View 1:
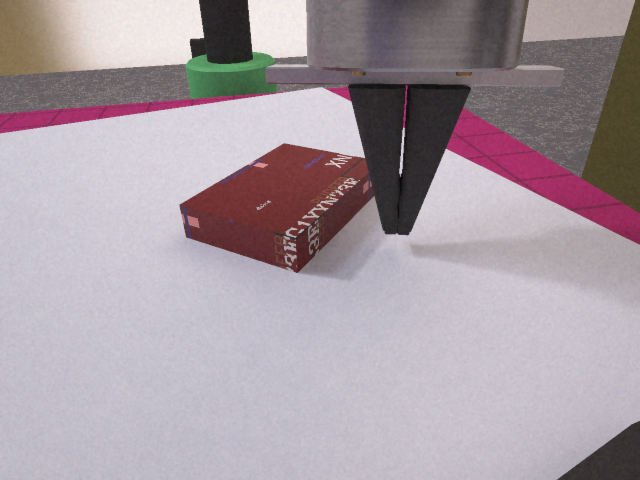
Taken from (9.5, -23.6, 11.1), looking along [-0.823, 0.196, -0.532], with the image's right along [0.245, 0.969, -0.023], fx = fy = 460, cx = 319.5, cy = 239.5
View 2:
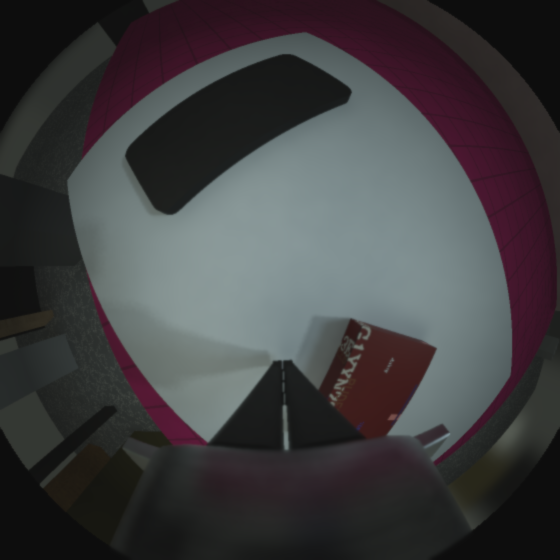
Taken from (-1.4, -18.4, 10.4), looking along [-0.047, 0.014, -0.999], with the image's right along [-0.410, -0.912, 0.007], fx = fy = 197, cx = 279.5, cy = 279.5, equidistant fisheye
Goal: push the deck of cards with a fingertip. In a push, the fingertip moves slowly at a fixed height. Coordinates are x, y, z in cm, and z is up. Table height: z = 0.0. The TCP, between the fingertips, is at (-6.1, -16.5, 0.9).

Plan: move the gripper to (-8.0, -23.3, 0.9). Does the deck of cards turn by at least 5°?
Yes.

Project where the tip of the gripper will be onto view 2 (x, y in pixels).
(401, 339)

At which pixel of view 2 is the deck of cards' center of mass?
(367, 395)

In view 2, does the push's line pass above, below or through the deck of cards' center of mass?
Above it
